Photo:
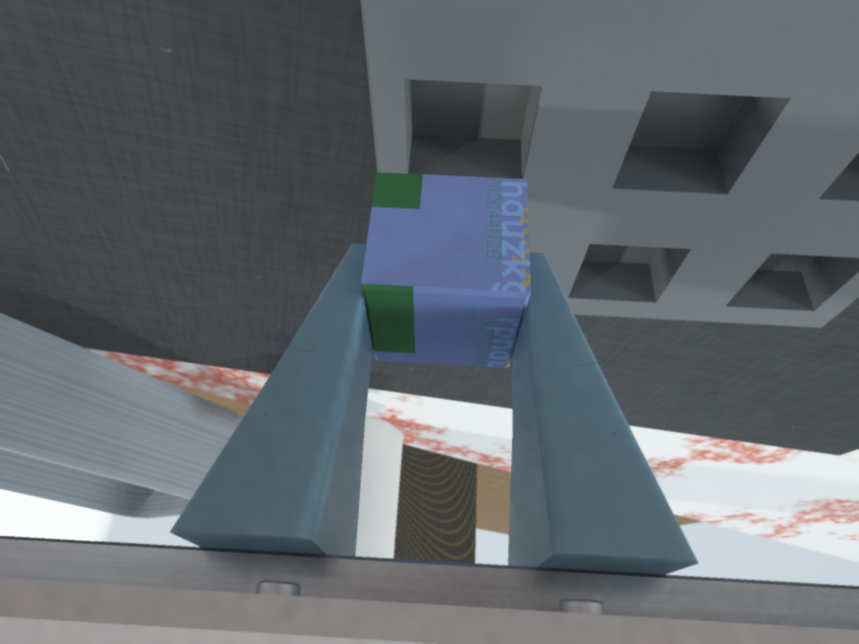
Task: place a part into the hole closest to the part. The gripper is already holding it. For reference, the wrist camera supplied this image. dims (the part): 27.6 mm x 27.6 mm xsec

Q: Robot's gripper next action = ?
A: Move the part 3.3 mm right. Then guide it straight in.
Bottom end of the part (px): (449, 221)
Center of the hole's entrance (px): (468, 136)
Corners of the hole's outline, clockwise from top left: (404, 79), (542, 85), (522, 183), (407, 178)
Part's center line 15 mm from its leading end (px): (446, 282)
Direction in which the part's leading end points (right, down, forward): [0.05, -0.87, 0.50]
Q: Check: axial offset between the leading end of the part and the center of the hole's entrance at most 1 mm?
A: No
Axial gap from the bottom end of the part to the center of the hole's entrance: 24.9 mm
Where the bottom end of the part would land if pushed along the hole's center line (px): (453, 135)
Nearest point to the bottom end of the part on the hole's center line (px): (465, 222)
